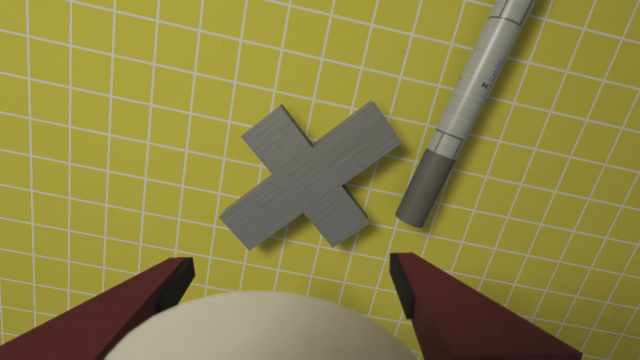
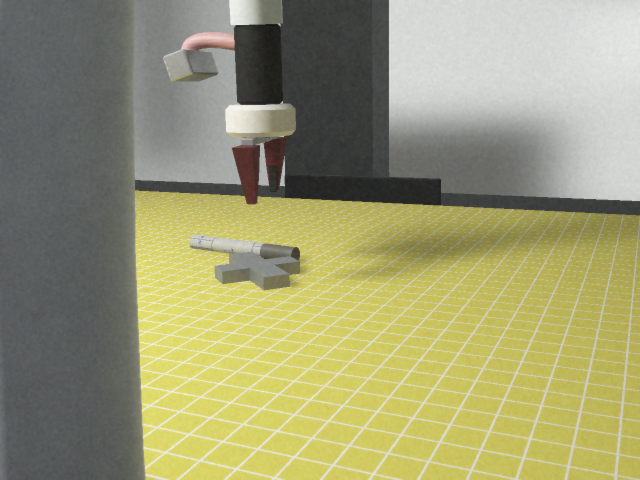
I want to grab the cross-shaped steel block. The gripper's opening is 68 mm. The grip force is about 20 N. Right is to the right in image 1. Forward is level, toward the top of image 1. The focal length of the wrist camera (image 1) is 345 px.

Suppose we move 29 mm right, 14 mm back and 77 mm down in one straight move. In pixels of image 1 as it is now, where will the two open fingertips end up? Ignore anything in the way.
[294, 217] and [412, 214]

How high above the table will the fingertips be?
0 mm

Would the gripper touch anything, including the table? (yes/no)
yes

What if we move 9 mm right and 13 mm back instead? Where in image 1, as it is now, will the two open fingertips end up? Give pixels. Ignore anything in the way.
[222, 297] and [411, 293]

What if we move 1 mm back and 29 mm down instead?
[217, 232] and [375, 228]

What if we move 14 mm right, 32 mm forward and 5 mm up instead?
[222, 183] and [442, 178]

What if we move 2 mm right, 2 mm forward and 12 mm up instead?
[187, 280] and [404, 275]

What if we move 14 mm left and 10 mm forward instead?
[151, 240] and [350, 236]
